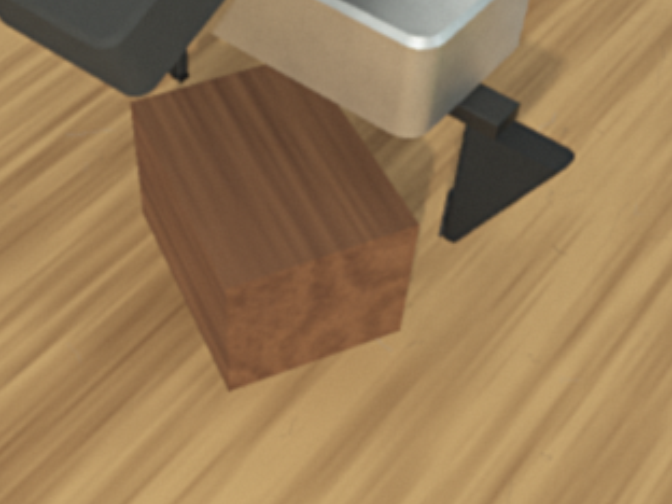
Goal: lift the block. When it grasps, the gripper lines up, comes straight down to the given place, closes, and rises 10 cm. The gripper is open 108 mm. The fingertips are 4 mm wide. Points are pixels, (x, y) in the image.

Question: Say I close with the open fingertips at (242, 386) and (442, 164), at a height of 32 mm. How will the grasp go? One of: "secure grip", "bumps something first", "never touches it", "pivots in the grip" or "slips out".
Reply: slips out
